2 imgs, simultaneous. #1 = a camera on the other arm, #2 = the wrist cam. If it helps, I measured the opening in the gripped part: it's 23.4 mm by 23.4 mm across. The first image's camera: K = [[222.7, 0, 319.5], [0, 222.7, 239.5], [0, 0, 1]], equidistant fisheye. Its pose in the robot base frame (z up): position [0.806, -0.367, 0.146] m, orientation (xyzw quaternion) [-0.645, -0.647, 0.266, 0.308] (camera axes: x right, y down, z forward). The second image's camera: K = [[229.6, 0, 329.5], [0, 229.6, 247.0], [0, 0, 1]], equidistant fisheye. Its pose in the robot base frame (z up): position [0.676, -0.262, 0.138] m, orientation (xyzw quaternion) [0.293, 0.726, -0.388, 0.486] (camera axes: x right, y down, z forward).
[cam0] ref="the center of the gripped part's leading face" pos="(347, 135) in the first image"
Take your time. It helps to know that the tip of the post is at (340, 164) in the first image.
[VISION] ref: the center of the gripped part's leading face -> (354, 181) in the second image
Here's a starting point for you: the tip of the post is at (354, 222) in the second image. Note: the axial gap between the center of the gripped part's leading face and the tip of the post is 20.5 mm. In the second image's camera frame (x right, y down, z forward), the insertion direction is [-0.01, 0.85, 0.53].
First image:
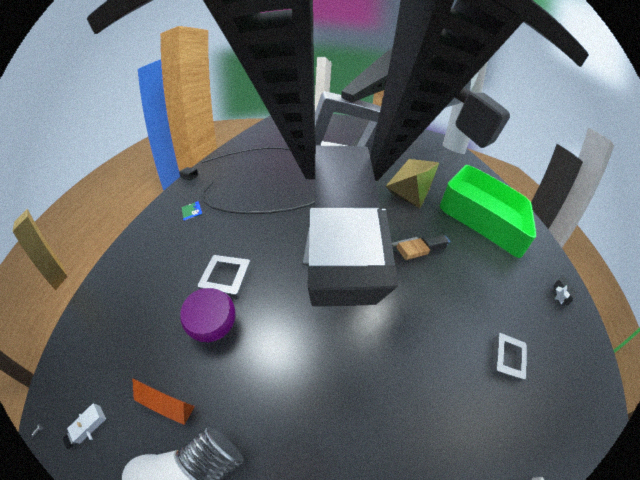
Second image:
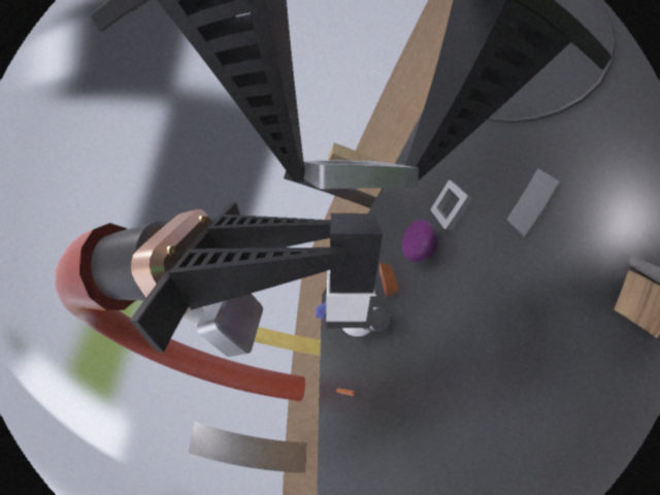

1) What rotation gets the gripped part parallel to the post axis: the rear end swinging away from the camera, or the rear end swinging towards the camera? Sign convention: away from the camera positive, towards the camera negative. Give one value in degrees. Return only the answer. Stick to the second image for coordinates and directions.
-8
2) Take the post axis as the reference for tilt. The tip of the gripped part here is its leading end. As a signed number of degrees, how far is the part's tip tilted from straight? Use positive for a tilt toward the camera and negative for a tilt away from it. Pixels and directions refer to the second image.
+8°
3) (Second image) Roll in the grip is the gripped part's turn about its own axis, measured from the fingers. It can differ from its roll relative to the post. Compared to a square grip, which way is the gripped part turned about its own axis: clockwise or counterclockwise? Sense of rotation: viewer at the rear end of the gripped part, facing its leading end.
Counterclockwise
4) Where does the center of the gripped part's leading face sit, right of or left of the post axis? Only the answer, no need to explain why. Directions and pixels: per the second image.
Left
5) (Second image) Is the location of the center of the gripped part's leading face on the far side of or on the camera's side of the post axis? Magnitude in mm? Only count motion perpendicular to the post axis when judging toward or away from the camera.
Camera's side, 5 mm
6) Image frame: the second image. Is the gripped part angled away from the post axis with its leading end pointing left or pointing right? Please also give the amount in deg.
Right, 1°
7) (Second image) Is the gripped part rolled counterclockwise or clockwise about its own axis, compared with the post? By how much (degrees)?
Counterclockwise, 17°
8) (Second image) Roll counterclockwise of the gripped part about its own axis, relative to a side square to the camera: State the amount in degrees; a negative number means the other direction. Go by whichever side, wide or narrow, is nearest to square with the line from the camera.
+22
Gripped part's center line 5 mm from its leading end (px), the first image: (345, 129)
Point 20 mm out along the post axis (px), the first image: (337, 138)
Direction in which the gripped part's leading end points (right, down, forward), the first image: [0.14, 0.88, -0.45]
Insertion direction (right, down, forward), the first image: [0.00, 0.89, -0.46]
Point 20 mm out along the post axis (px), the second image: (357, 179)
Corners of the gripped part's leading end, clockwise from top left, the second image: (300, 177), (374, 176), (419, 188), (320, 189)
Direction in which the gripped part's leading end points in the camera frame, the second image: [-0.01, 0.91, 0.40]
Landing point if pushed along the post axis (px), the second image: (351, 227)
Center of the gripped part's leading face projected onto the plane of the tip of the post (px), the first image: (351, 161)
